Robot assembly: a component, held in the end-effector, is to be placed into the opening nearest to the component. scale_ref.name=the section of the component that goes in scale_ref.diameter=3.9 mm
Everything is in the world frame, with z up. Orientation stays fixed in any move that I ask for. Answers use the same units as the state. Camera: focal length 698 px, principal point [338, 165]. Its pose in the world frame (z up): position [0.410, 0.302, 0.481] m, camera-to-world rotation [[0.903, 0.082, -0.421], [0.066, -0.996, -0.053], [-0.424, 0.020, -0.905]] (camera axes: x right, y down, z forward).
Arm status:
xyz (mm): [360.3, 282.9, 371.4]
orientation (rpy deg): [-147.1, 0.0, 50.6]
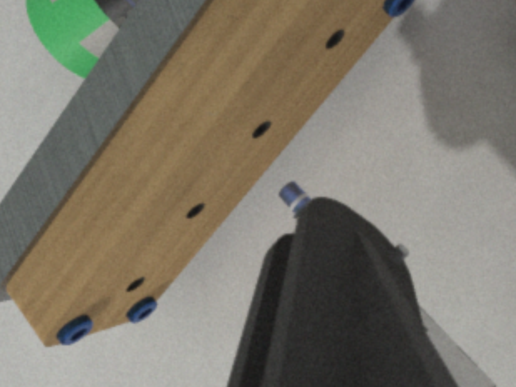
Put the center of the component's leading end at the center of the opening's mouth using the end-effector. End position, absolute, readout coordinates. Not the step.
[354.1, 292.9, 370.7]
